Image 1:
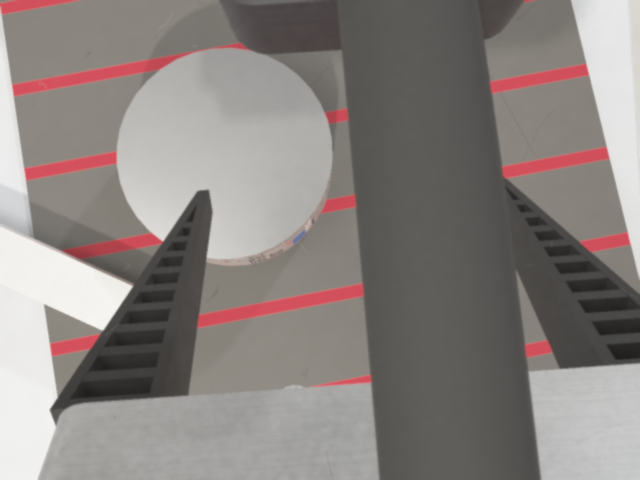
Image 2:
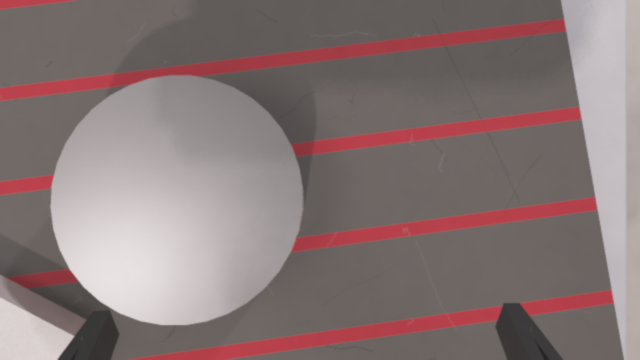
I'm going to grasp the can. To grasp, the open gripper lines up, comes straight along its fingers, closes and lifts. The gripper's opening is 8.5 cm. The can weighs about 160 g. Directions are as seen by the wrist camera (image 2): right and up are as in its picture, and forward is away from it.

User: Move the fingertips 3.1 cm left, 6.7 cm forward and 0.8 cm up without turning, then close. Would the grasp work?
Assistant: No.
